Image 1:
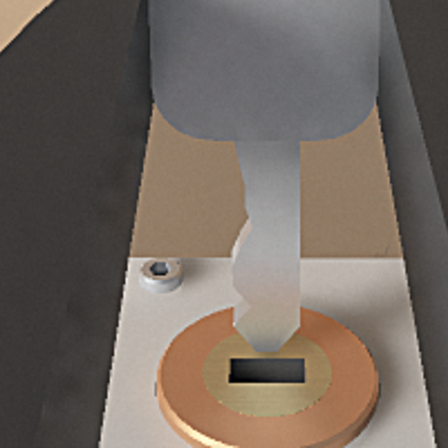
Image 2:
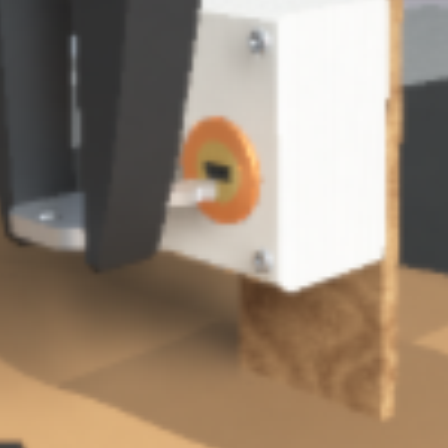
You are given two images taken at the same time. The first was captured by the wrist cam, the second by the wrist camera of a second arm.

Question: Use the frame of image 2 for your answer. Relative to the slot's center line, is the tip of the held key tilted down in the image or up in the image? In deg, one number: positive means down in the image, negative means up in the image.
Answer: 1

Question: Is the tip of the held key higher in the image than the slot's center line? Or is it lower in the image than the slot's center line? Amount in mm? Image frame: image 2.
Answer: lower, 2.6 mm

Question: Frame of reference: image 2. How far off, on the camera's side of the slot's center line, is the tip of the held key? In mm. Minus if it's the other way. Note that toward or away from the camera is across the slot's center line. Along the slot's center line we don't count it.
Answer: -0.9

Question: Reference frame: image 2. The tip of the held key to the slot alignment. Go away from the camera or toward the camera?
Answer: toward

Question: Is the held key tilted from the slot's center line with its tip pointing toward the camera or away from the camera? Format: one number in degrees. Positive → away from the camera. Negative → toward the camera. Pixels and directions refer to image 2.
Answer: 0

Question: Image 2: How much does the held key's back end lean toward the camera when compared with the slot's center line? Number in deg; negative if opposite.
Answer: 0
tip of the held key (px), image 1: [266, 342]
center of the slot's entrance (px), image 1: [267, 370]
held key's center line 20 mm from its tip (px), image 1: [265, 164]
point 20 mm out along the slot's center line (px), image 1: [265, 188]
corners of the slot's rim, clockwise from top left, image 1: [229, 358], [304, 358], [306, 383], [228, 383]
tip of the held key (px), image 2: [214, 186]
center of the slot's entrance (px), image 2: [217, 171]
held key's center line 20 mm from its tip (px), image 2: [137, 205]
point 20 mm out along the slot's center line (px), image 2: [141, 192]
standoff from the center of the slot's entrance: 1.1 mm
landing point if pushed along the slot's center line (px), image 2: [218, 185]
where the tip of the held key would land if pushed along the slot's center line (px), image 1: [266, 351]
